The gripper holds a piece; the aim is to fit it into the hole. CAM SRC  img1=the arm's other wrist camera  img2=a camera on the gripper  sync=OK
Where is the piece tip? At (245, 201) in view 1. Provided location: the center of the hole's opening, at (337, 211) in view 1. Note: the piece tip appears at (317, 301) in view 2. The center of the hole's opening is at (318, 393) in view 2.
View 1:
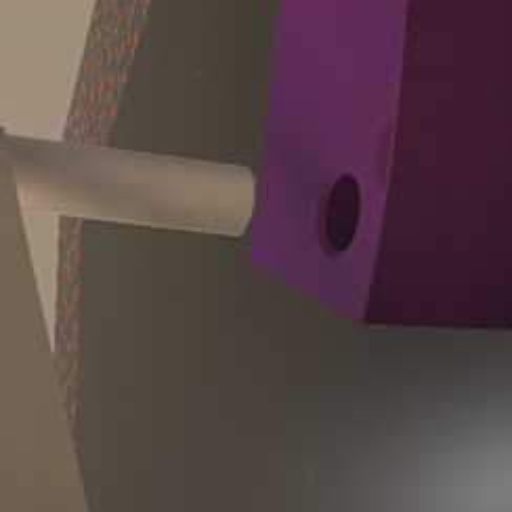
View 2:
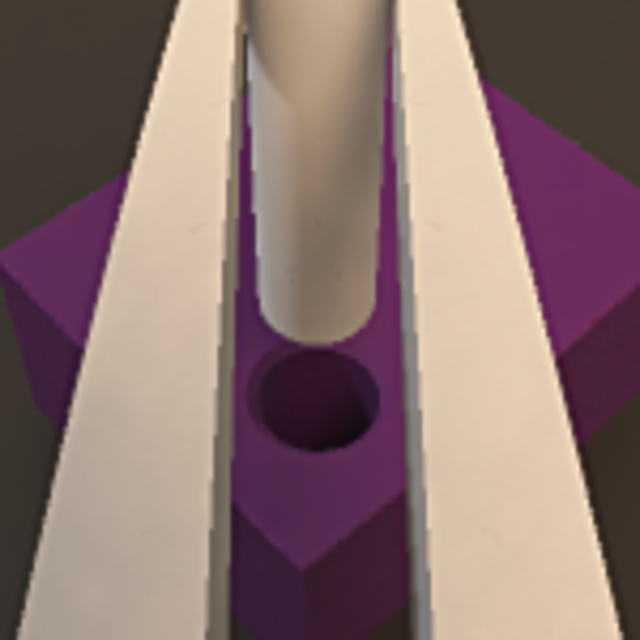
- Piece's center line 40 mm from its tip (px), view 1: (43, 175)
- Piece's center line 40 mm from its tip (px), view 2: (317, 60)
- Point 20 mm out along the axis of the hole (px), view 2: (318, 303)
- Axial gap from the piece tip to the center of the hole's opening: 20.9 mm
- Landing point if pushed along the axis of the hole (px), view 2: (317, 395)
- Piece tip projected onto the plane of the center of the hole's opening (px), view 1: (337, 213)
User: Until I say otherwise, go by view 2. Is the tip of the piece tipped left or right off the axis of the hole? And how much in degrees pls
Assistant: 0 degrees
